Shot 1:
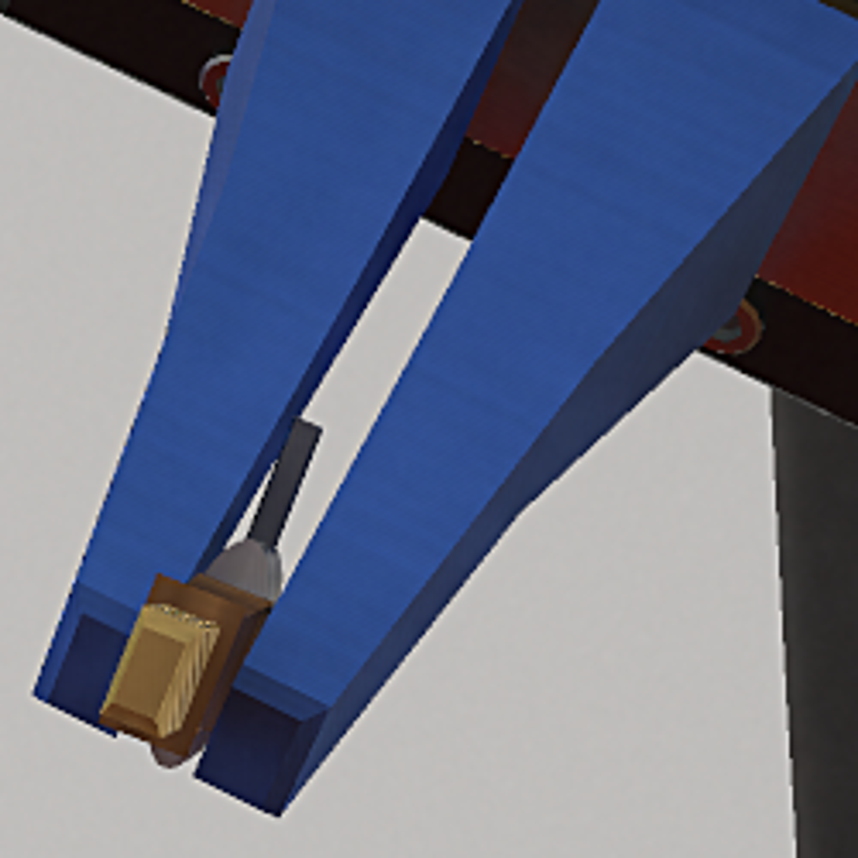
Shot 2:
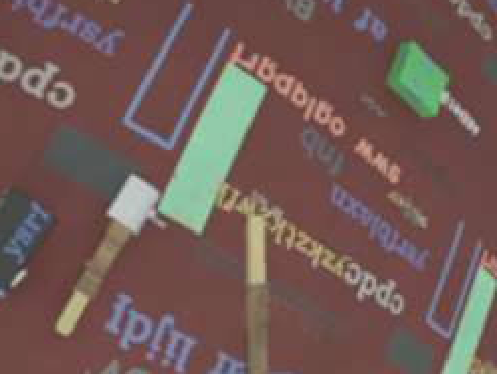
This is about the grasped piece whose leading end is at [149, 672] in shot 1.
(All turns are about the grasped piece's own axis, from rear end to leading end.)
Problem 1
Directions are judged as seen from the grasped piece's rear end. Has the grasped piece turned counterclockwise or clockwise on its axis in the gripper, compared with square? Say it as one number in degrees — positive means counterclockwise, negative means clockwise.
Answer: -5
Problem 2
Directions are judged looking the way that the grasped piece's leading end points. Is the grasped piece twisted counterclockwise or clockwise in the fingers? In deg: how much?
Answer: clockwise, 5°
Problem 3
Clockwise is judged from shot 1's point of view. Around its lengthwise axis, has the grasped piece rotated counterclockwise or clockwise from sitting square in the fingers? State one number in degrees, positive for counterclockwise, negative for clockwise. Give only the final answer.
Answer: 5
